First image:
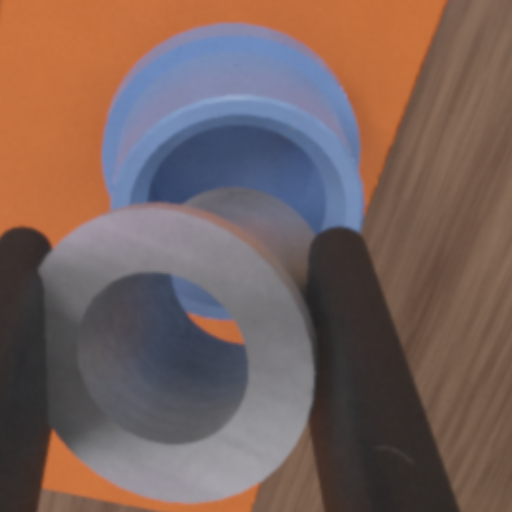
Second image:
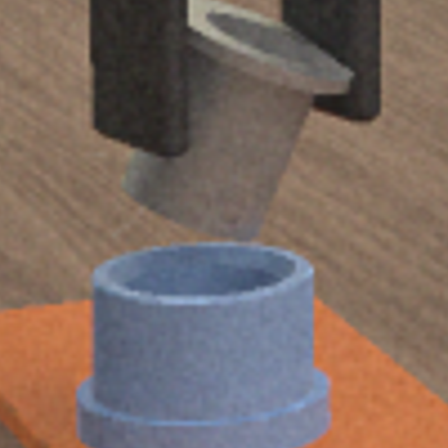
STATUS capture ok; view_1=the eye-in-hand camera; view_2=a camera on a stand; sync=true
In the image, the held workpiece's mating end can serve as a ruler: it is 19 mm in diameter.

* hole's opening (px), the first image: [237, 216]
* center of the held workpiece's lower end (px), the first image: [238, 275]
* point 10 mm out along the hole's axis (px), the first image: [242, 261]
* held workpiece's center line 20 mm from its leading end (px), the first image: [174, 343]
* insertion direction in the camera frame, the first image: [0.00, -0.43, 0.90]
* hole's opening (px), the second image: [201, 270]
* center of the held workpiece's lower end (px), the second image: [189, 208]
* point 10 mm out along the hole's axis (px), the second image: [200, 192]
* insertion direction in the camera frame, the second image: [0.01, 1.00, 0.05]
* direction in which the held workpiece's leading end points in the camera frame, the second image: [-0.38, 0.92, 0.01]
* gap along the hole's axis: 7.3 mm
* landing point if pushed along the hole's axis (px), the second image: [189, 265]
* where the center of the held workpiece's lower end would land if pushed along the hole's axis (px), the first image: [235, 241]

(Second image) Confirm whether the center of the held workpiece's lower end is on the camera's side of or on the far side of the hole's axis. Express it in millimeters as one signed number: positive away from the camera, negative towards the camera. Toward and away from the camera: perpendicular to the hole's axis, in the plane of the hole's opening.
+2.8

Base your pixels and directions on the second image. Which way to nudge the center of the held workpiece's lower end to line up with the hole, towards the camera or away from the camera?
towards

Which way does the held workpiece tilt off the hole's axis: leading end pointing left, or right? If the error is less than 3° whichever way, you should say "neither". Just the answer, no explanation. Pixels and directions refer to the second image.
left

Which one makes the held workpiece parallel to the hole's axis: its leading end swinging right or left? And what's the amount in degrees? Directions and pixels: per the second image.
right, 23.0°

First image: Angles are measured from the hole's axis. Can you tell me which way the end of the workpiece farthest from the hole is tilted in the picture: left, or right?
Left

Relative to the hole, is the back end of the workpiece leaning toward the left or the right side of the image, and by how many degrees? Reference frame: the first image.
Toward the left side, 17.5 degrees
